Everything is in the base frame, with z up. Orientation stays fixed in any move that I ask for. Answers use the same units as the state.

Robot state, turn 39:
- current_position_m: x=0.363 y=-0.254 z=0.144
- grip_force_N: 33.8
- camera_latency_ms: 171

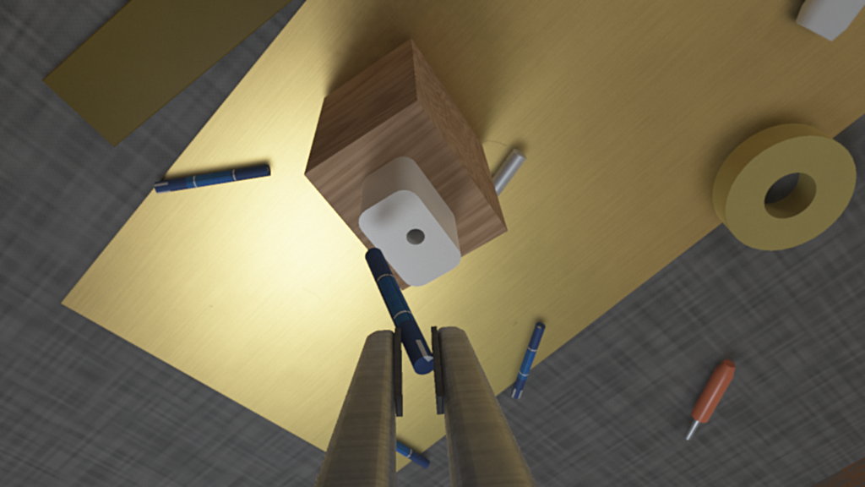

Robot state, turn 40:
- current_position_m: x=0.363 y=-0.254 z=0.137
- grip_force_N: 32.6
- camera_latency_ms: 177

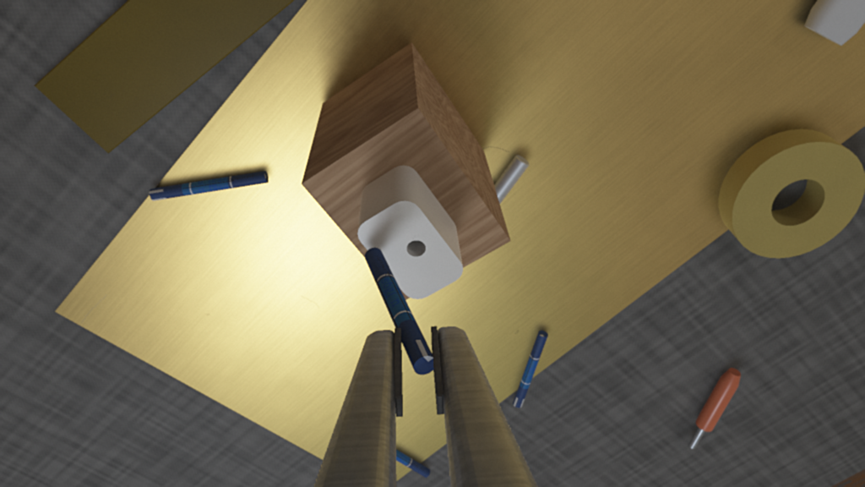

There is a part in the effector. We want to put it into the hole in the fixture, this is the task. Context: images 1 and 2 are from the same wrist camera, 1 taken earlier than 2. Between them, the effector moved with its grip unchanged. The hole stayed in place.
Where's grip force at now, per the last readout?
32.6 N
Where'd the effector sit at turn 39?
x=0.363 y=-0.254 z=0.144
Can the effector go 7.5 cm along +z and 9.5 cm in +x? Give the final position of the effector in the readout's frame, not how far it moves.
x=0.458 y=-0.254 z=0.212
